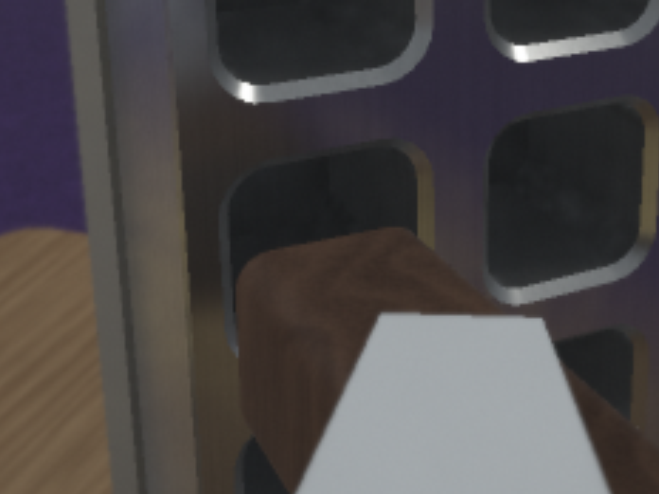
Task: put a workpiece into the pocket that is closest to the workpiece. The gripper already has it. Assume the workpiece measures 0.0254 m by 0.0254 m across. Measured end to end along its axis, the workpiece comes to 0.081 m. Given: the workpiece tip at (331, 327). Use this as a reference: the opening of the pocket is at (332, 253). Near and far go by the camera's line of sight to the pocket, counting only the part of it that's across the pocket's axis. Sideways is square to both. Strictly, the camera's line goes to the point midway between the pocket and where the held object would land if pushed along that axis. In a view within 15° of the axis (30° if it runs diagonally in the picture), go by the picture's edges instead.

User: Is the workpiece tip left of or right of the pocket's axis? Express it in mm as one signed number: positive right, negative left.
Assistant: -6.3

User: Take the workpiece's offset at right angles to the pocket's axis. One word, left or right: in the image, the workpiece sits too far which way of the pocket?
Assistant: left

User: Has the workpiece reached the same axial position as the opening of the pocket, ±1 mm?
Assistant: No

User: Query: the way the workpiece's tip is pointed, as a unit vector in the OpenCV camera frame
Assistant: [-0.46, -0.23, 0.86]

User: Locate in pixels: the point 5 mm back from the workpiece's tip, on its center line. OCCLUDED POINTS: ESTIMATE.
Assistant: (346, 344)

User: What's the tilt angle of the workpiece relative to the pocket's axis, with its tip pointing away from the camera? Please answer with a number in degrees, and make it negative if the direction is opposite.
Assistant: +1

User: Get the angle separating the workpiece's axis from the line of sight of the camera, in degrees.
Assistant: 34 degrees

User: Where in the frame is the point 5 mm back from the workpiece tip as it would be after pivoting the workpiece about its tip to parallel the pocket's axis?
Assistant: (345, 345)

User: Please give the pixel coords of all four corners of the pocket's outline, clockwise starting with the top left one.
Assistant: (229, 179), (421, 143), (423, 319), (240, 365)

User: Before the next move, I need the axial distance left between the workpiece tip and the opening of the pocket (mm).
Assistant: 16.7 mm

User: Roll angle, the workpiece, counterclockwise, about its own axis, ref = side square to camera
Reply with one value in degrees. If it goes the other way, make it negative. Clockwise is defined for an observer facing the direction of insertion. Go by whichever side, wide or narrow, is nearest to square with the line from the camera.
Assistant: -34

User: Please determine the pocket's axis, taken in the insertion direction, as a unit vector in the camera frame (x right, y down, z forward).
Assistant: [-0.45, -0.27, 0.85]
